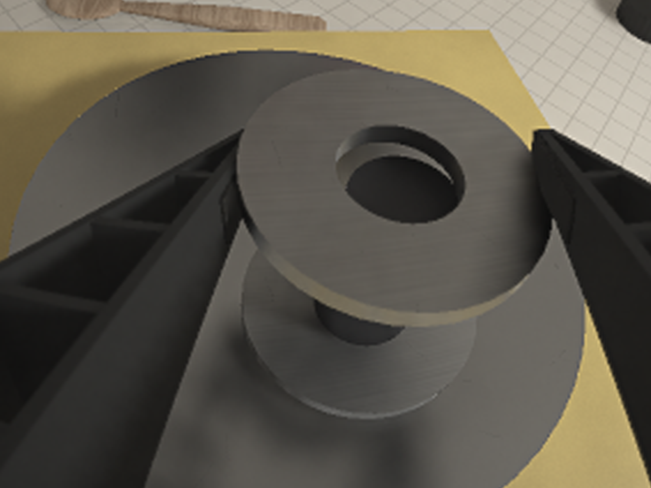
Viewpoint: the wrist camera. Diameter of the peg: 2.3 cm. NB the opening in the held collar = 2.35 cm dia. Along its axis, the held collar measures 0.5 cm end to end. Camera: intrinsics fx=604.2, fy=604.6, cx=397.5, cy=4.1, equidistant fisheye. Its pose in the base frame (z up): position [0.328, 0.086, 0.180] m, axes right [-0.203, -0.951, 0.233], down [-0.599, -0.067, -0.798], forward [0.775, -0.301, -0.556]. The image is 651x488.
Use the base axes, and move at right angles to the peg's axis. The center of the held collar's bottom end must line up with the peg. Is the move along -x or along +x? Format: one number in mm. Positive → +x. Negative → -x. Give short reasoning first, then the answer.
Move right ≈ 2.8 mm, along [-0.49, -0.87, 0.00]
Move farther from the camera ≈ 0.9 mm, along [0.87, -0.49, 0.00]
x: 2.8 × -0.49 + 0.9 × 0.87 = -0.6 mm
=> -0.6

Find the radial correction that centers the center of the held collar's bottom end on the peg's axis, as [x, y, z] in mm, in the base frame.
[-0.6, -2.8, 0.0]

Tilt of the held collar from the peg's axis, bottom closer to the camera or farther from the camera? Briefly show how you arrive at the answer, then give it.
If it were straight, the held collar would be seen about 40° from end-on
It's seen about 44° from end-on
Its top leans 44 - 40 = 4° farther from the camera, so its bottom points closer to the camera
=> closer

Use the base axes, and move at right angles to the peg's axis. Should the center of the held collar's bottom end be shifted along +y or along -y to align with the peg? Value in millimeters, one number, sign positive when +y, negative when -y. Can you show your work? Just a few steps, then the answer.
Move right ≈ 2.8 mm, along [-0.49, -0.87, 0.00]
Move farther from the camera ≈ 0.9 mm, along [0.87, -0.49, 0.00]
y: 2.8 × -0.87 + 0.9 × -0.49 = -2.9 mm
=> -2.9

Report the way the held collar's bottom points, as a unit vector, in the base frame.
[-0.07, 0.02, -1.00]

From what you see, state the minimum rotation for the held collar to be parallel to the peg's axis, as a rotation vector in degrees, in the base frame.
[-1, -4, 0]
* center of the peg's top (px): [405, 202]
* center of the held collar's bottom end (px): [395, 188]
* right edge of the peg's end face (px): [463, 224]
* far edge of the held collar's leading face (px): [432, 99]
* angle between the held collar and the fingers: 70 degrees
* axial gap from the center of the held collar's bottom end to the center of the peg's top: 3.9 mm
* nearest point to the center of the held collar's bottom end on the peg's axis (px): [411, 190]
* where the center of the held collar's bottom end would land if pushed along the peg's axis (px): [390, 200]
